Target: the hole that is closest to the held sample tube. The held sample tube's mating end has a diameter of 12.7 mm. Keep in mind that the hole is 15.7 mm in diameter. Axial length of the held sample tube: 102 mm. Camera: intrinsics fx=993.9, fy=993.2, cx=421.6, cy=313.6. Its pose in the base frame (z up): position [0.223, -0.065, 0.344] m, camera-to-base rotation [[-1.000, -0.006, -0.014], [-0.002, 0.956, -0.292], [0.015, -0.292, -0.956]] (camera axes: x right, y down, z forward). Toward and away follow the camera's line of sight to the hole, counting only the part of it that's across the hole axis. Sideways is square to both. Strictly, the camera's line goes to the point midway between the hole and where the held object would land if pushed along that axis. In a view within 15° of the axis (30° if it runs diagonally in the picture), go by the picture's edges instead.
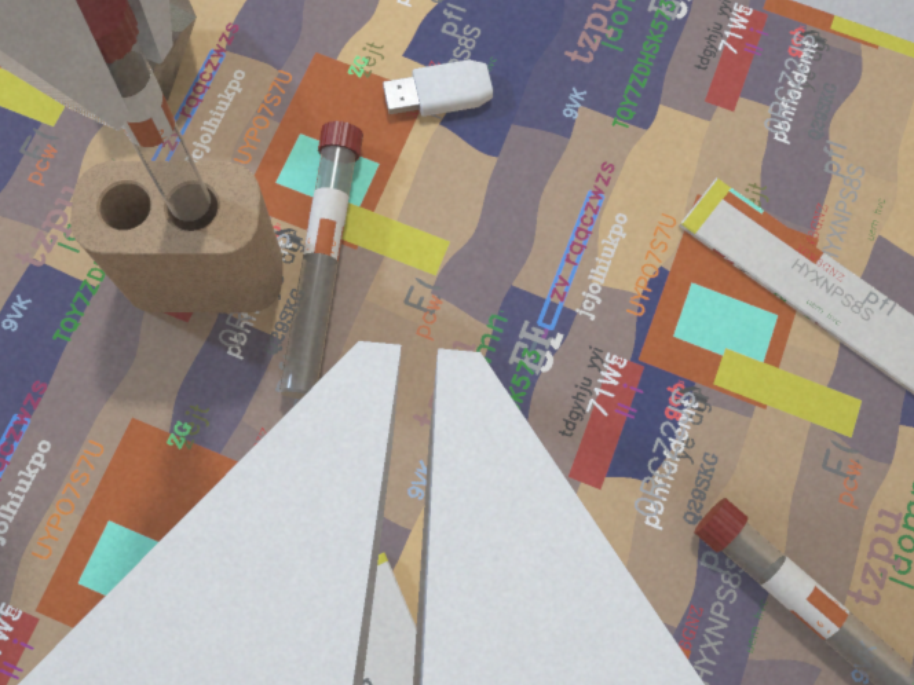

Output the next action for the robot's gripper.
It's lined up and straight, so slide it straight in.
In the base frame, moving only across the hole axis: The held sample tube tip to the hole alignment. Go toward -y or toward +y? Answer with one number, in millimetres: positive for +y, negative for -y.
0.1
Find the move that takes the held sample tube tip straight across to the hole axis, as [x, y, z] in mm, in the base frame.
[-0.1, 0.1, 0.0]
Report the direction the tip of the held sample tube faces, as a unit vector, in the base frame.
[0.00, 0.00, -1.00]
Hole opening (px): (192, 206)
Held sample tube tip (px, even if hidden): (190, 202)
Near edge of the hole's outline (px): (202, 227)
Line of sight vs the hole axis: 26°
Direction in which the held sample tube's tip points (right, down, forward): [-0.02, 0.29, 0.96]
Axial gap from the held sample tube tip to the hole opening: 2.2 mm
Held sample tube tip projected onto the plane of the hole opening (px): (191, 205)
